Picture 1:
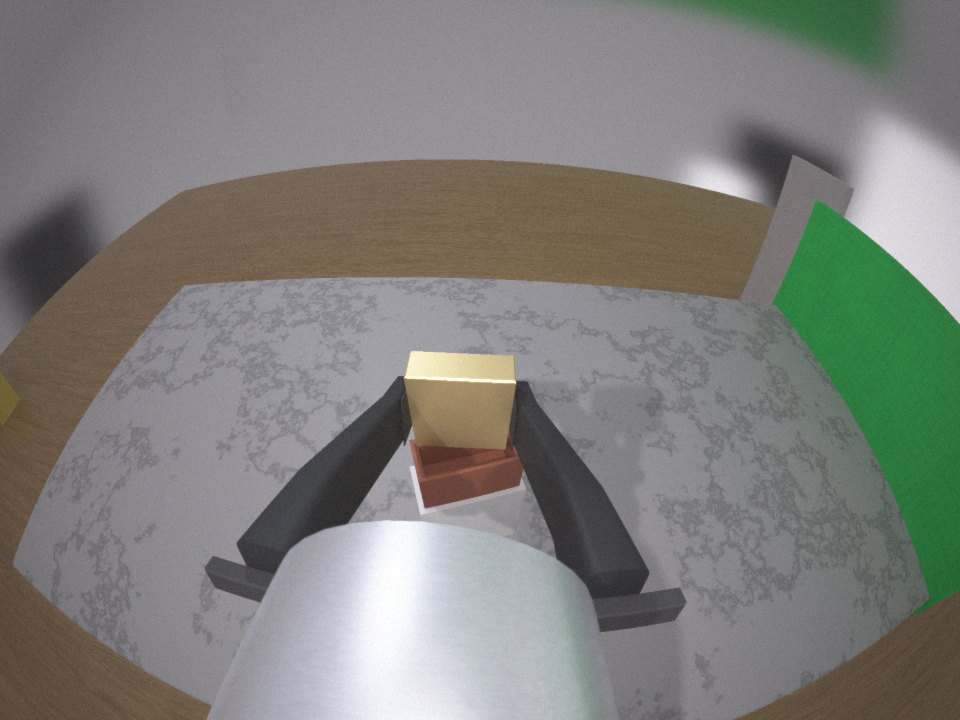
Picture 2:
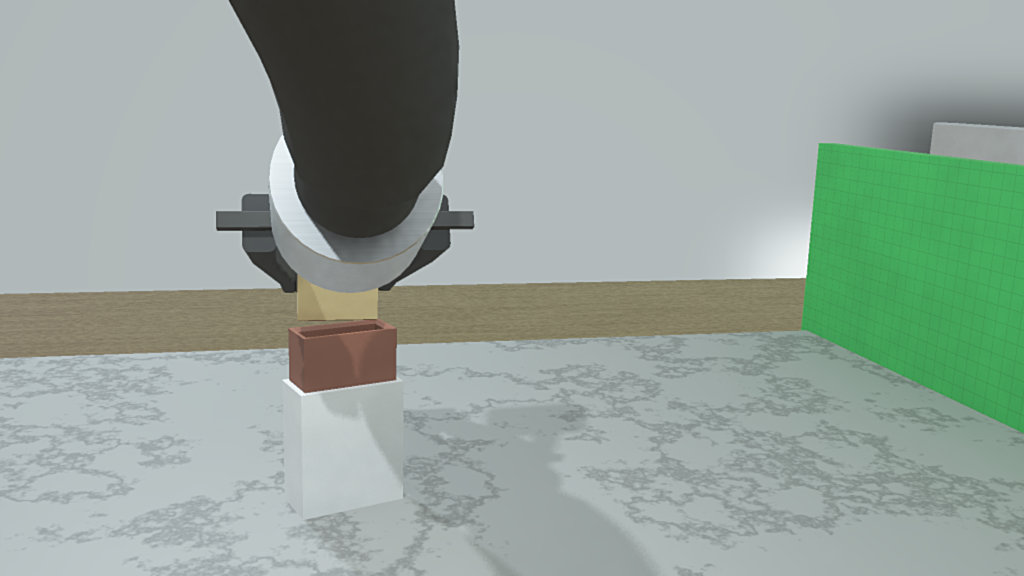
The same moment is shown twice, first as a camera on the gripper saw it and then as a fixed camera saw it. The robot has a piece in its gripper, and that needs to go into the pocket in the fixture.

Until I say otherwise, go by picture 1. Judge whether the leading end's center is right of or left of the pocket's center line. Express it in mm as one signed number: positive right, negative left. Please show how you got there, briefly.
Leading end at (461, 435), pocket at (466, 449)
Gap along the axis ≈ 5.7 mm
Pushed straight in, it lands at (461, 441)
Its miss has a component of 4.9 px left
Scale that way ≈ 1.84 px/mm
Offset = 4.9 / 1.84 = 2.7 mm
Final answer: -2.7
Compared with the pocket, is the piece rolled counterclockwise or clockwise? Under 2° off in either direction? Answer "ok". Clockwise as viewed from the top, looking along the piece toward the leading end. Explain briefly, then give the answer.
Across its leading end, its midline runs from (419, 433) to (503, 437)
Matched to the pocket, that would run from (419, 444) to (501, 426)
So it's rolled about 18° clockwise
Final answer: Clockwise
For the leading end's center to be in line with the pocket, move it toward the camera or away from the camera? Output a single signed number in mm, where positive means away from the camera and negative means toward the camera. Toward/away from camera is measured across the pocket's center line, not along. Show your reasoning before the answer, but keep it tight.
Picture 1: leading end at (461, 435), pocket at (466, 449)
Picture 2: leading end at (337, 317), pocket at (342, 328)
Let g be the gap along the axis, d the offset away from picture 1's camera, and s the offset to the right in picture 1
s ≈ -2.7 mm
In picture 1 it looks 7.5 mm out along the axis: 0.55 g + 0.84 d + 0.01 s = 7.5
In picture 2 it looks 6.8 mm out along the axis: 0.97 g + 0.25 d + 0.03 s = 6.8
Solving: g = 5.8 mm, d = 5.2 mm
Final answer: -5.2
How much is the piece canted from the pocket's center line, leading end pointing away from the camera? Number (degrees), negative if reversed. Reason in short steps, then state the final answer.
If it were straight, the piece would be seen about 35° from end-on
It's seen about 33° from end-on
Its top leans 35 - 33 = 2° toward the camera, so its leading end points away from the camera
Final answer: 2
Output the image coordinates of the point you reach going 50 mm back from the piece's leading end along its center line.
(460, 372)
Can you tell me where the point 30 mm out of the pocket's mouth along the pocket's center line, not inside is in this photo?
(466, 415)
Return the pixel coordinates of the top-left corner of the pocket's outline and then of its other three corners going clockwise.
(417, 444), (504, 425), (516, 453), (424, 474)
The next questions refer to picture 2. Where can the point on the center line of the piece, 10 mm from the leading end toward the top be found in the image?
(337, 301)
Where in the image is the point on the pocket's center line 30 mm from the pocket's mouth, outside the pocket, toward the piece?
(342, 279)
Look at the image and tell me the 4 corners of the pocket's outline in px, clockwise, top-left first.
(296, 328), (375, 320), (388, 327), (308, 336)
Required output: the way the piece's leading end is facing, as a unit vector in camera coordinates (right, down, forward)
[-0.05, 0.97, 0.24]
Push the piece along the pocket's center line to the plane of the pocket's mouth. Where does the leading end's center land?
(337, 326)
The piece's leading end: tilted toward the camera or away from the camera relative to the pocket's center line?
Away
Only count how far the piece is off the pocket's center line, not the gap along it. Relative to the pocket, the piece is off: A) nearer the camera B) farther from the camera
B
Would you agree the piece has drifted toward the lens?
No
